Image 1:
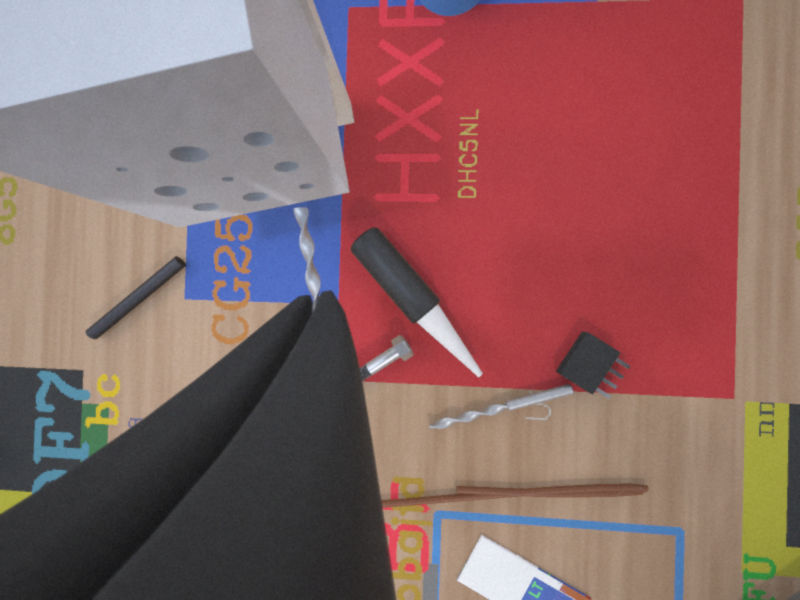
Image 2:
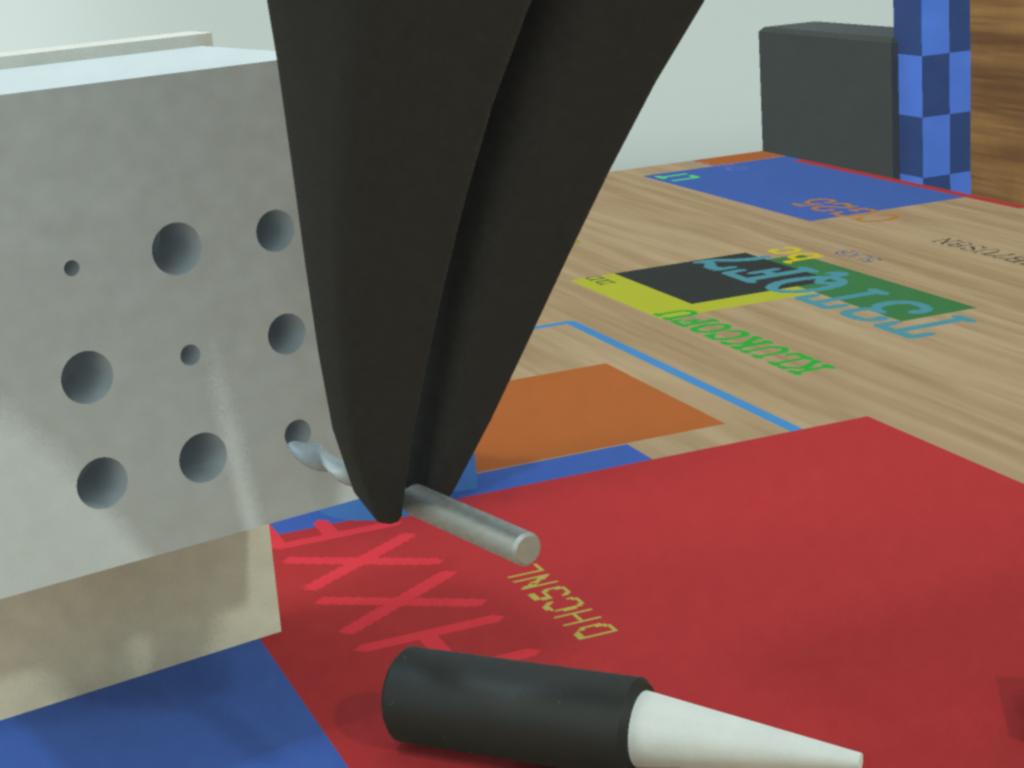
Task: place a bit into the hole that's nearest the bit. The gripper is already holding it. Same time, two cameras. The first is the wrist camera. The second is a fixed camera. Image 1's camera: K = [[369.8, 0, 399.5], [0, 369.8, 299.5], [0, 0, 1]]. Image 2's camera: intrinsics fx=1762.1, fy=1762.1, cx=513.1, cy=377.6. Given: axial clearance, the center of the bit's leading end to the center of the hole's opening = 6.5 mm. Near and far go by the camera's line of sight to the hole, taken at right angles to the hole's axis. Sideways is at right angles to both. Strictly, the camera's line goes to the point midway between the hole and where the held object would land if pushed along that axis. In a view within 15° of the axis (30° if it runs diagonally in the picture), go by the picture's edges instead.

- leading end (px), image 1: [300, 208]
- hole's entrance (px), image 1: [306, 186]
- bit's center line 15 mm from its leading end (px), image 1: [308, 254]
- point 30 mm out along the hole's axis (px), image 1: [322, 279]
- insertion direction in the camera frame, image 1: [-0.18, -0.98, 0.02]
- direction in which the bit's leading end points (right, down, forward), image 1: [-0.18, -0.98, 0.03]
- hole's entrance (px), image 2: [297, 433]
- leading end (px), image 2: [299, 448]
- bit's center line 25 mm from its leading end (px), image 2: [378, 483]
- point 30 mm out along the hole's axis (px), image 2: [391, 475]
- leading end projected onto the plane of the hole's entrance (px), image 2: [280, 439]
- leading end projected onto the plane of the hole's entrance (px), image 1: [297, 188]
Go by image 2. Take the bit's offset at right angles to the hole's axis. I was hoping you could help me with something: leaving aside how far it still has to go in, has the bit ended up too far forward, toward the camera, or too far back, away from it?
forward
